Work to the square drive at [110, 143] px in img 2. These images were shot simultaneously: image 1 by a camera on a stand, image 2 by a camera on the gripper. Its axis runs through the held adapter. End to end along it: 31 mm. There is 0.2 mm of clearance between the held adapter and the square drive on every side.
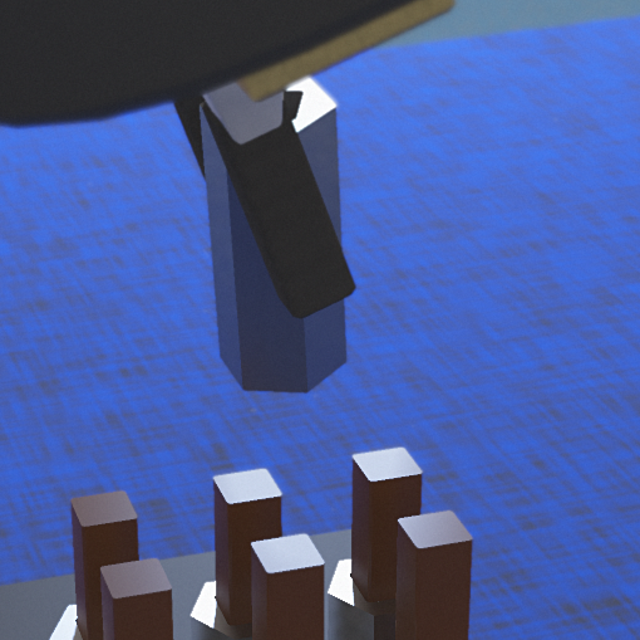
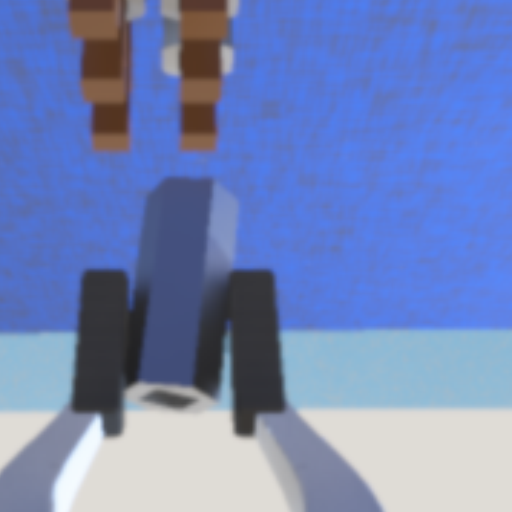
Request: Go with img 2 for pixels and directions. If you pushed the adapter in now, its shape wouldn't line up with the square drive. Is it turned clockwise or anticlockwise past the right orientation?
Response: It's turned clockwise past it.
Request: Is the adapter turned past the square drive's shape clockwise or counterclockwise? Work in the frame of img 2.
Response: clockwise
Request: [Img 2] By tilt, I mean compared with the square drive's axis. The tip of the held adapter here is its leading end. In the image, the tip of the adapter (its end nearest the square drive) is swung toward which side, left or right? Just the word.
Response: right
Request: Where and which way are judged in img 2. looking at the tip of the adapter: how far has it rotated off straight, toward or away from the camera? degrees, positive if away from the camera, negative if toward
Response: +4.6°
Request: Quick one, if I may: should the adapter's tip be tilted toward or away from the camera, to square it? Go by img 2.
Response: Toward
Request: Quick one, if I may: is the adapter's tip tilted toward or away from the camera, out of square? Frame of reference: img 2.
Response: Away
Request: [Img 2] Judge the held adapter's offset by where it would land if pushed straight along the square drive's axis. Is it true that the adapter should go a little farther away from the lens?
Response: Yes
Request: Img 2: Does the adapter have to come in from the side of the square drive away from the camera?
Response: No
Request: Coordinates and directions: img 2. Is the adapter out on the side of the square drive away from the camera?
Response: No
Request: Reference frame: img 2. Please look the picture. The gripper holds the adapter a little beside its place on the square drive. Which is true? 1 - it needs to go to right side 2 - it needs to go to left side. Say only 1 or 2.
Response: 2
